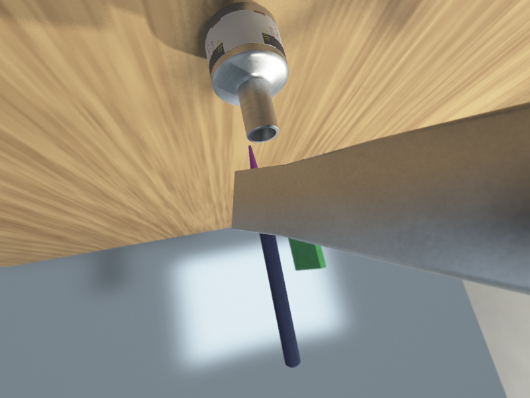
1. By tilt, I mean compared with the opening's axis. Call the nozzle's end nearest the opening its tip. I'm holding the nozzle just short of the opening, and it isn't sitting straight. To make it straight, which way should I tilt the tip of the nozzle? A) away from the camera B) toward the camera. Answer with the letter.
A

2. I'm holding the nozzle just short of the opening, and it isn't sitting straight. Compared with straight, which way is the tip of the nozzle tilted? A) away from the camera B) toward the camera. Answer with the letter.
B

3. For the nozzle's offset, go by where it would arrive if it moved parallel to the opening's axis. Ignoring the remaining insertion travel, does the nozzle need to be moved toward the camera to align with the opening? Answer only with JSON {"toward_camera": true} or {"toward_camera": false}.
{"toward_camera": true}

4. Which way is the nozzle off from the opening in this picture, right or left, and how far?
Left, 6 mm

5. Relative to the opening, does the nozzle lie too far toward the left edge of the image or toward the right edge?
It lies too far toward the left edge.

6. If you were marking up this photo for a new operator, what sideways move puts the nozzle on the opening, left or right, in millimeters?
Right, 6 mm
